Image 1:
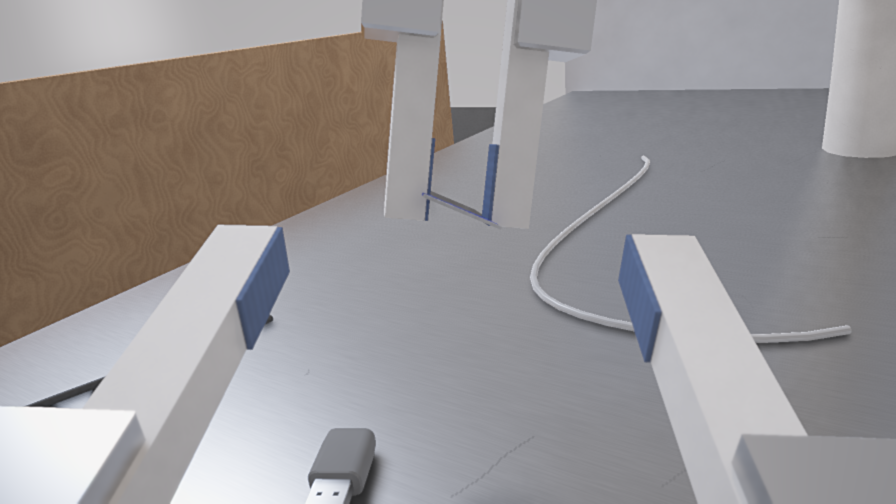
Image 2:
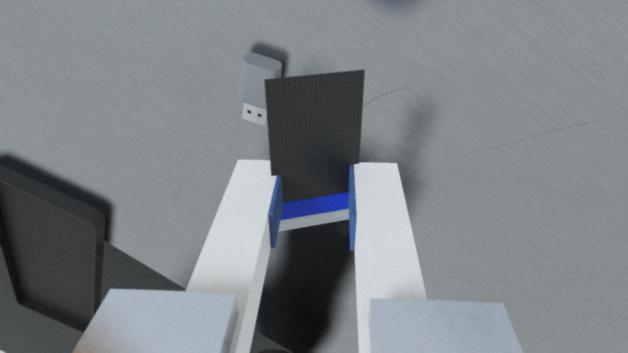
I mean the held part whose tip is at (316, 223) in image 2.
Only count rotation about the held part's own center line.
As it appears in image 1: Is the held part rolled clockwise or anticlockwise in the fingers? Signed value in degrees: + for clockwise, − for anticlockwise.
18
